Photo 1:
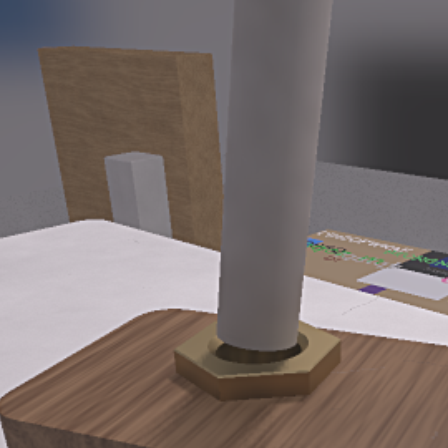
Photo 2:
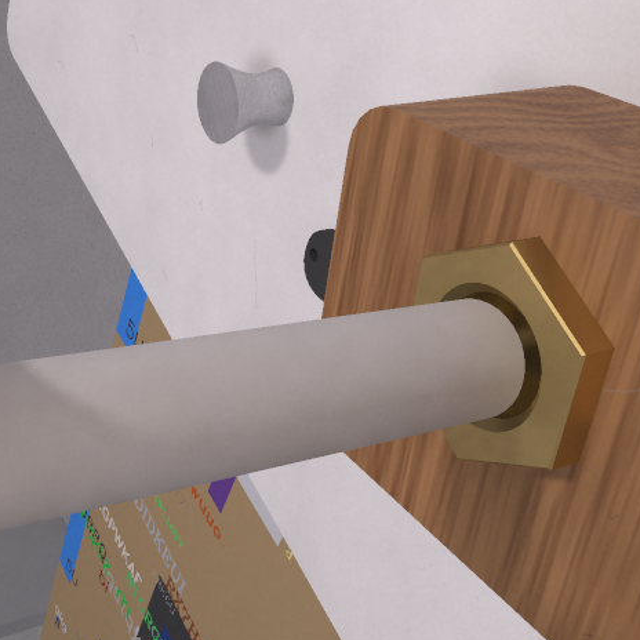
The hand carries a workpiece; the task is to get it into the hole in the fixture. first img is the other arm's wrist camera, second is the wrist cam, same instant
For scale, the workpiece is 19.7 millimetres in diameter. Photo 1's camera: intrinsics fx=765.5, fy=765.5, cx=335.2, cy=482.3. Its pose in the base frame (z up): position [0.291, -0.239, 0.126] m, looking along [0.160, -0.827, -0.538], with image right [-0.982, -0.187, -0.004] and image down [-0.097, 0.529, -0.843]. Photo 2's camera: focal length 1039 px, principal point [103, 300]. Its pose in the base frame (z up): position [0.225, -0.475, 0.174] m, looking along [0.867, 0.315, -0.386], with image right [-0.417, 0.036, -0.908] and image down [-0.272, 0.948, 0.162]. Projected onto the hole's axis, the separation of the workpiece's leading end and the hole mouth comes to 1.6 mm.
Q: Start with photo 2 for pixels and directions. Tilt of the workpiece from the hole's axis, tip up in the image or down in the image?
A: Down
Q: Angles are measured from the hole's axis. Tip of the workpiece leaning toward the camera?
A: No
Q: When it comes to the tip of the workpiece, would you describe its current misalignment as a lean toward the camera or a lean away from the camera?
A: Away
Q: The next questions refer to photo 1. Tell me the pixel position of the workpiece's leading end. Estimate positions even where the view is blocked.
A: [256, 337]
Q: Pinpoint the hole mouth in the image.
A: [258, 343]
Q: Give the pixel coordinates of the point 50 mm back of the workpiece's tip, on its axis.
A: [274, 112]
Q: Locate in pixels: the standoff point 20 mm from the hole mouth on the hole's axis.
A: [253, 262]
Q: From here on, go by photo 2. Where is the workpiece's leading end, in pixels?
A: [472, 358]
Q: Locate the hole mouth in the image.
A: [481, 357]
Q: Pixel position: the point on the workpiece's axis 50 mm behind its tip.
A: [230, 403]
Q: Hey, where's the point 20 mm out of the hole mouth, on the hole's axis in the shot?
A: [383, 380]
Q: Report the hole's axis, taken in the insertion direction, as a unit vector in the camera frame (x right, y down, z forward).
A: [0.91, -0.16, 0.39]
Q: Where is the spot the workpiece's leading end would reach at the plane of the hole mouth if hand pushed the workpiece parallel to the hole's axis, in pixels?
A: [480, 356]
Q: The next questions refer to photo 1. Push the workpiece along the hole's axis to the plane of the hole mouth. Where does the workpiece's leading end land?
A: [257, 343]
